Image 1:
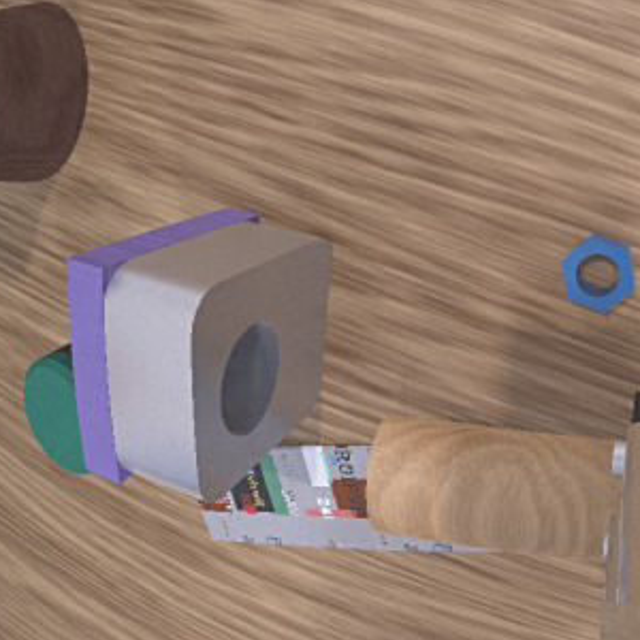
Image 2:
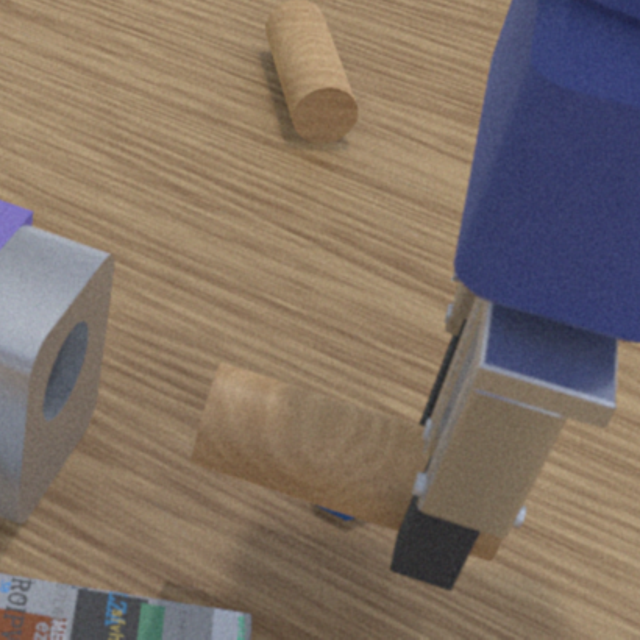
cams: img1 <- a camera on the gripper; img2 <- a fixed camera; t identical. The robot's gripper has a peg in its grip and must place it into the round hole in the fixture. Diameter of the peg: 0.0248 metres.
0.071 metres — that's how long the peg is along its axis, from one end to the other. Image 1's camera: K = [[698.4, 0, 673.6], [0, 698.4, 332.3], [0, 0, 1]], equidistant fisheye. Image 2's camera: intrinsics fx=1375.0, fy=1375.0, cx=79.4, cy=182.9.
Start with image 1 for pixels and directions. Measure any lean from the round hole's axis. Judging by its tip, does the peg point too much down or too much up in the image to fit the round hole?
down
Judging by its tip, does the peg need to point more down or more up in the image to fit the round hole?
up
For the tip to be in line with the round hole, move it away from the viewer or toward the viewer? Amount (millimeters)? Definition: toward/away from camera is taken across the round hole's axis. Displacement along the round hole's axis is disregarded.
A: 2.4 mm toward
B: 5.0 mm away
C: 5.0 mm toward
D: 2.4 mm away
B
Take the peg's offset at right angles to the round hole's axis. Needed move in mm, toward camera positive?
-5.0 mm
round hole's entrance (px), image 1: [251, 379]
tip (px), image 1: [386, 473]
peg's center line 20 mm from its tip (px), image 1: [479, 486]
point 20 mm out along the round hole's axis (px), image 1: [326, 402]
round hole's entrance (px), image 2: [66, 370]
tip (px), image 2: [206, 412]
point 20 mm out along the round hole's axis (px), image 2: [138, 398]
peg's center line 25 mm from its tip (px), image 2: [308, 445]
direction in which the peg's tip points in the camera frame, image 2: [-0.94, -0.28, 0.19]
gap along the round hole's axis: 39.2 mm
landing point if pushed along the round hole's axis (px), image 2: [58, 356]
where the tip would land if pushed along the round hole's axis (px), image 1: [229, 424]
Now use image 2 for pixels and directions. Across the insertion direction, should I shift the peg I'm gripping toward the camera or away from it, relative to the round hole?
I should shift it away from the camera.
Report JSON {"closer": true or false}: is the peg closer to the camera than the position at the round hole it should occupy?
{"closer": true}
